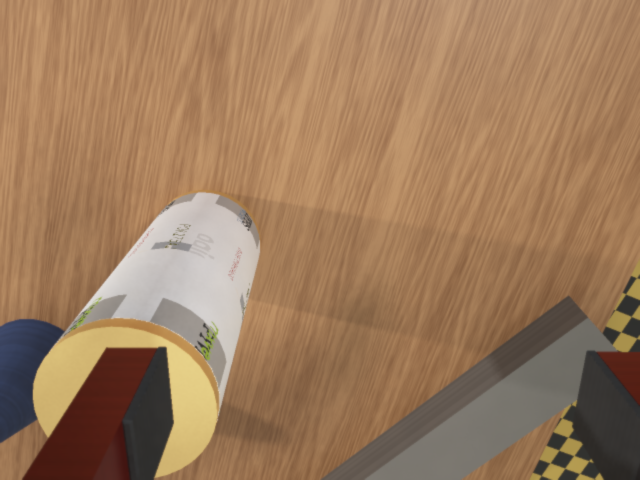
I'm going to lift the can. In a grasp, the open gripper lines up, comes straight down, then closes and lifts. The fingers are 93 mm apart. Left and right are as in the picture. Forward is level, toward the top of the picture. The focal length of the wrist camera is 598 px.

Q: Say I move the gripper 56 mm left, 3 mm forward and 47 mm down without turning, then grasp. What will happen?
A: A finger catches its edge, and pushes it aside.

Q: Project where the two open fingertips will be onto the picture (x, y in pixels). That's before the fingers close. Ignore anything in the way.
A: (19, 284) and (329, 287)
